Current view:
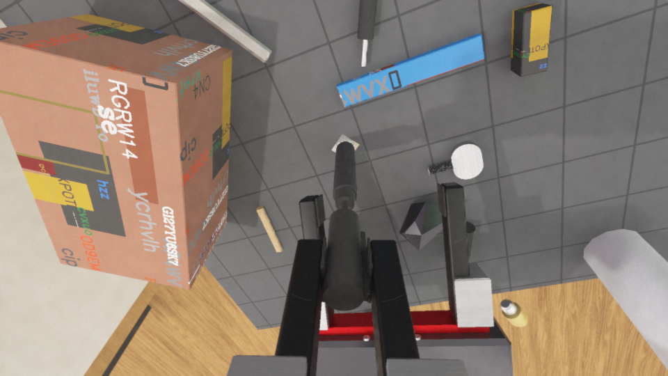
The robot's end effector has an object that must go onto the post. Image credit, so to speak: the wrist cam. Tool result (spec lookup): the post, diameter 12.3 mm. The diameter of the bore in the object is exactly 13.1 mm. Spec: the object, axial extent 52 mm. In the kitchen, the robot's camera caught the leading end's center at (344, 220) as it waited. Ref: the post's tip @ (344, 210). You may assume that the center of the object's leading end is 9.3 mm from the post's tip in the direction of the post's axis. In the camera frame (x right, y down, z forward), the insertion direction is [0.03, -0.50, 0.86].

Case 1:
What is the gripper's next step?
It's lined up and straight, so guide it straight on.
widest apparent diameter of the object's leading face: 30 px
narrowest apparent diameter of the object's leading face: 24 px
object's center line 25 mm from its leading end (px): (344, 251)
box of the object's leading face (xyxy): [329, 208, 359, 232]
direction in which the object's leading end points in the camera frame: [0.03, -0.51, 0.86]
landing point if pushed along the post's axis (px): (344, 210)
